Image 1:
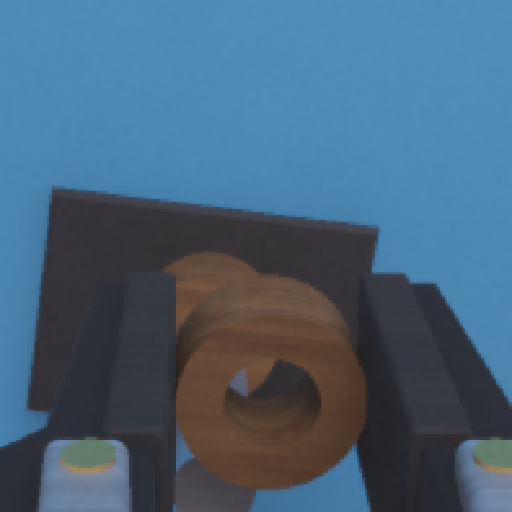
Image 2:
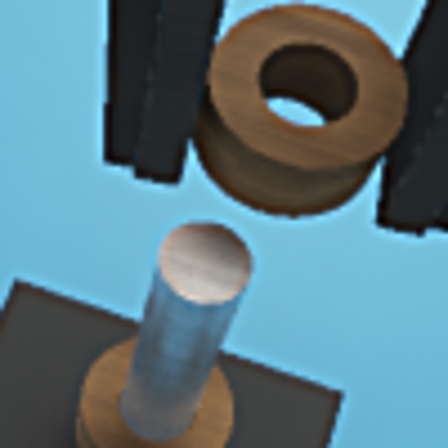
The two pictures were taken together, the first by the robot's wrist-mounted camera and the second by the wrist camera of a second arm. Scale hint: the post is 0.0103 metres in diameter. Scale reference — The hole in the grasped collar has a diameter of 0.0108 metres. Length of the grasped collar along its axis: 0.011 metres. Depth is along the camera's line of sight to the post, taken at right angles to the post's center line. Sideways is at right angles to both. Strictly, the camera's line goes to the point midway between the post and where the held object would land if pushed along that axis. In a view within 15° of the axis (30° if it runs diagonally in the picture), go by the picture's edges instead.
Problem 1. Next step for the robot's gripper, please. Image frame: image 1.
Shift the grasped collar 7.1 mm left and 17.3 mm to the far side. Then guide it straight on.

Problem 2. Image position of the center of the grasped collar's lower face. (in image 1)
[263, 357]

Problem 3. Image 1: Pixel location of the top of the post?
[213, 490]

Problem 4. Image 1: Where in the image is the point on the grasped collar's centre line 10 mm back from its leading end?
[271, 400]

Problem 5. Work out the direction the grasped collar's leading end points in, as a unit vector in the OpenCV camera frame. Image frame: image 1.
[-0.04, -0.22, 0.97]

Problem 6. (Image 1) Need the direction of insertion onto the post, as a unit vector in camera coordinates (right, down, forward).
[-0.01, -0.19, 0.98]

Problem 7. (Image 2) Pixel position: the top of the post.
[205, 261]

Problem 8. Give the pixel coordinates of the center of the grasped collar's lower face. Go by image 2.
[283, 138]

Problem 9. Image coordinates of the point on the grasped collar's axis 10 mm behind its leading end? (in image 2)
[306, 87]

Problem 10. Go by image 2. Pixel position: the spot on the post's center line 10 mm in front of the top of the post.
[221, 213]

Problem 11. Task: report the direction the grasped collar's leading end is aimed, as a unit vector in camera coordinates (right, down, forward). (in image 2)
[-0.01, 0.40, 0.91]

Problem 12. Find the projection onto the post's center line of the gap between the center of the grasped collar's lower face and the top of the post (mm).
0.6

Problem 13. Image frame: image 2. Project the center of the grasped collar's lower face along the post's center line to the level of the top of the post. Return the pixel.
[282, 141]

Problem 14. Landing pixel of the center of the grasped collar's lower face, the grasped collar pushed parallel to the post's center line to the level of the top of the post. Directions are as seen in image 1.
[263, 355]

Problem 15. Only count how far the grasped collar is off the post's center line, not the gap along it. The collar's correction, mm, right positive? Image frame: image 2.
-3.5 mm

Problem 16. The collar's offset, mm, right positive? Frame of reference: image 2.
3.5 mm

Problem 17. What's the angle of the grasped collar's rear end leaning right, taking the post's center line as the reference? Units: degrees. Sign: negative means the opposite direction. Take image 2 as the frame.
2.0

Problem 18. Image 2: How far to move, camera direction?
18.3 mm toward the camera.
